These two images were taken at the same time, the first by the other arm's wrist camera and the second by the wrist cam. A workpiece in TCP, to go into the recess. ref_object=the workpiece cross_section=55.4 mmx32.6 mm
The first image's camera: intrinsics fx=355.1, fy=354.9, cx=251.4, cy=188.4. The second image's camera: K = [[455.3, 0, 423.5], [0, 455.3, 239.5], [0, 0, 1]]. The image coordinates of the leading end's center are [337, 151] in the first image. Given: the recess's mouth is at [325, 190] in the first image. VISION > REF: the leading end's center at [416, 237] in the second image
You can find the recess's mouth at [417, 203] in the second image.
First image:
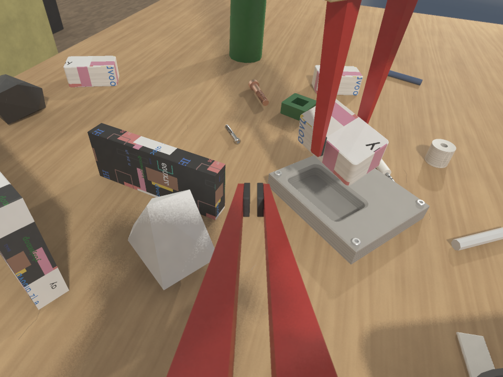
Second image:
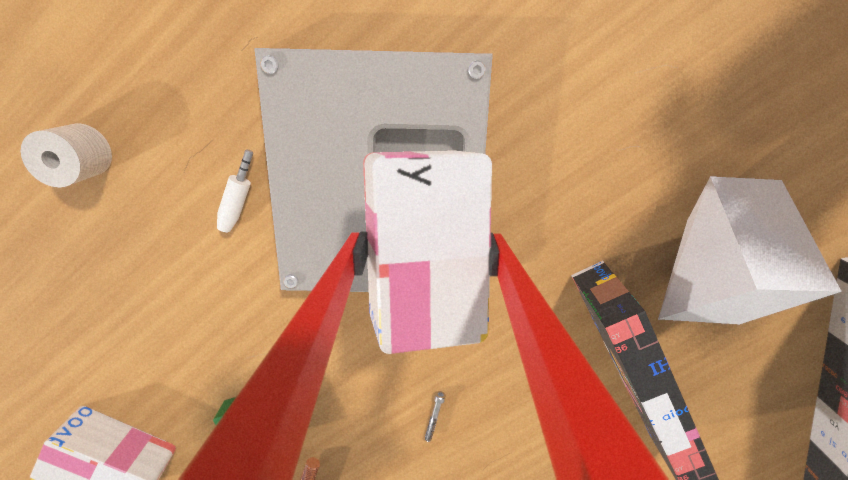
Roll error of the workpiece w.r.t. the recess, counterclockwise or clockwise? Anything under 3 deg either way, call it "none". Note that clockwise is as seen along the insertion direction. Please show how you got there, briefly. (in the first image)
Across its leading end, its midline runs from [312, 129] to [363, 175]
Matched to the recess, that would run from [313, 129] to [363, 175]
So it's rolled about 1° counterclockwise
Answer: none

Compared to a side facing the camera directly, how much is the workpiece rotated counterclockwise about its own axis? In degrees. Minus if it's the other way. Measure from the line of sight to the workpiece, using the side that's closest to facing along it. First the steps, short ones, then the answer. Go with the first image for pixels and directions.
Across its leading end, its midline runs from [312, 129] to [363, 175]
Square to the camera, that would run from [301, 143] to [374, 159]
So it's rolled about 36° clockwise
Answer: -36

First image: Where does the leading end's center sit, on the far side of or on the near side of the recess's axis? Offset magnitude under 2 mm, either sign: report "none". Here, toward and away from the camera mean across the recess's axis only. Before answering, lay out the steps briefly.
The first image: leading end at [337, 151], recess at [325, 190]
The second image: leading end at [416, 237], recess at [417, 203]
Let g be the gap along the axis, d the offset away from the first image's camera, and s the offset to the right in the first image
s ≈ 0.6 mm
In the first image it looks 29.9 mm out along the axis: 0.77 g + 0.64 d = 29.9
In the second image it looks 0.1 mm across the axis (right is positive): -0.78 d - 0.63 s = 0.1
Solving: g = 39.3 mm, d = -0.6 mm
Answer: none

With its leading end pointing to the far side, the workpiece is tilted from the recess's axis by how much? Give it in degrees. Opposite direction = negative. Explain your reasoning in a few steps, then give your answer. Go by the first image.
Leading end at [337, 151]
20 mm back along its center line: [341, 133]
If it were straight, that would be at [343, 128]
The difference has a component of 4.2 px to the near side
At about 0.74 px/mm, that's 4.2 / 0.74 = 5.7 mm
Its back end leans asin(5.7 / 20) = 17° that way, so its leading end points to the far side
Answer: 17
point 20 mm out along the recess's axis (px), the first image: [330, 171]
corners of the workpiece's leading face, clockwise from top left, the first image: [297, 139], [327, 120], [379, 164], [347, 186]
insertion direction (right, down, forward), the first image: [-0.06, 0.75, 0.66]
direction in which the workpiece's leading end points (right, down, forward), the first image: [0.04, 0.54, 0.84]
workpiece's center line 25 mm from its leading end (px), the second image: [435, 256]
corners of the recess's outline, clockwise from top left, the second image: [372, 128], [466, 130], [458, 269], [374, 267]
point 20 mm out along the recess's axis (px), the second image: [416, 219]
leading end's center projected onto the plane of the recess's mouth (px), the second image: [418, 201]
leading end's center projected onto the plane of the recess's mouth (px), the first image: [326, 191]
